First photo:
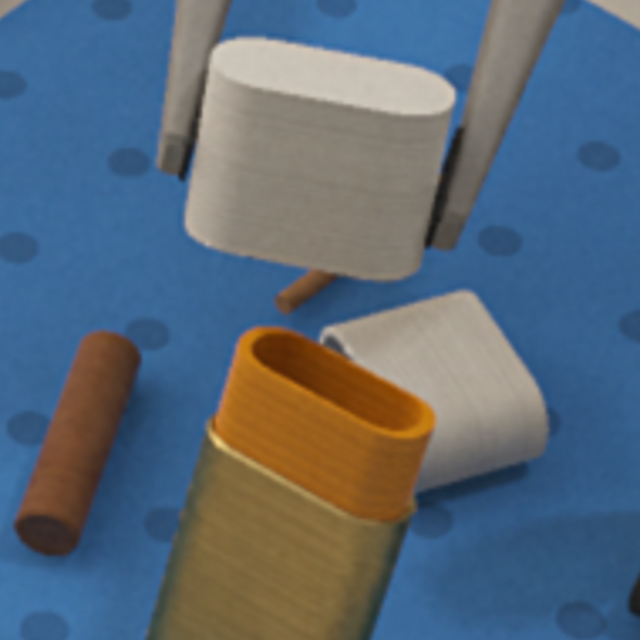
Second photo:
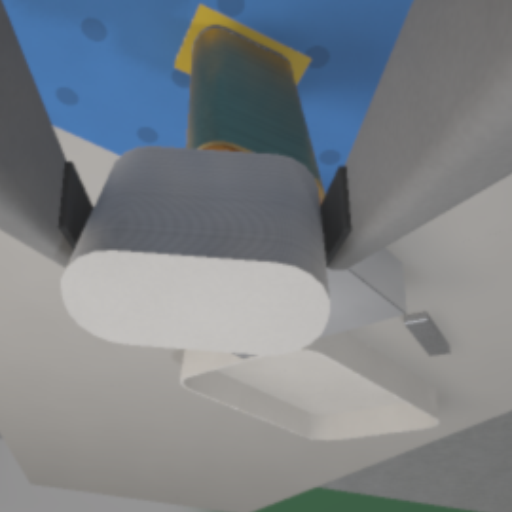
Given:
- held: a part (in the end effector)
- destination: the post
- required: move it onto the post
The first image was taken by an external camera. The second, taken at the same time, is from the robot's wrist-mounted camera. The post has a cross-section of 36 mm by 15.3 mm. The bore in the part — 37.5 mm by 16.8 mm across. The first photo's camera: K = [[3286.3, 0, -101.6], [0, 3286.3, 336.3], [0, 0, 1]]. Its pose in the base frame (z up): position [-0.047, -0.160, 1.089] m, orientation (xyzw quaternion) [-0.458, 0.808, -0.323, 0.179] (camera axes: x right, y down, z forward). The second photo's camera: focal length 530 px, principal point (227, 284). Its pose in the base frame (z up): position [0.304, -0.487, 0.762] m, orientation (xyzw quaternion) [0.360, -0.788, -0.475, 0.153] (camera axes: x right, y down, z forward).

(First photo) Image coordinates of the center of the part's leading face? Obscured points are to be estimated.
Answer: (302, 240)
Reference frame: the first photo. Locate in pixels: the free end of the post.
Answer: (336, 381)
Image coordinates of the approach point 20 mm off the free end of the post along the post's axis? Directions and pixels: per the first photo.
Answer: (368, 280)
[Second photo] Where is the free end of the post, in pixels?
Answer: (261, 228)
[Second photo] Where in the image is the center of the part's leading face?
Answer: (213, 195)
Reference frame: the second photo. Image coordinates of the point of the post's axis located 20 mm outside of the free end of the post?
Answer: (267, 288)
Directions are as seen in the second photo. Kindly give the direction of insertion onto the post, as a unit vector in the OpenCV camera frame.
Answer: [-0.02, -0.70, 0.71]
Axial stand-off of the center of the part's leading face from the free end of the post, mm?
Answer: 13.5 mm
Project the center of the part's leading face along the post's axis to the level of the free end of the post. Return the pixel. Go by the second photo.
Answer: (212, 158)
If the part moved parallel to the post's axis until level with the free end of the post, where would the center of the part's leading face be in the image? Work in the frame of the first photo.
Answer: (282, 306)
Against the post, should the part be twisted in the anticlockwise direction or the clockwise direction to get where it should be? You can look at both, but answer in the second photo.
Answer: clockwise
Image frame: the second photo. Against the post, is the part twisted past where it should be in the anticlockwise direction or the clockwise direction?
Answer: anticlockwise
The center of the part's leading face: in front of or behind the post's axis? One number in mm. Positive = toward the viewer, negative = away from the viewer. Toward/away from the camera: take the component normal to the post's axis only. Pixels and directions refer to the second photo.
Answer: 19.8
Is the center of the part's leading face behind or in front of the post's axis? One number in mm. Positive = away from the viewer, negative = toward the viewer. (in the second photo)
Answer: -19.8
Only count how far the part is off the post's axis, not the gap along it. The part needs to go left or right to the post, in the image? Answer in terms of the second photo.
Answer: Right
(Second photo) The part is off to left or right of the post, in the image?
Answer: Left
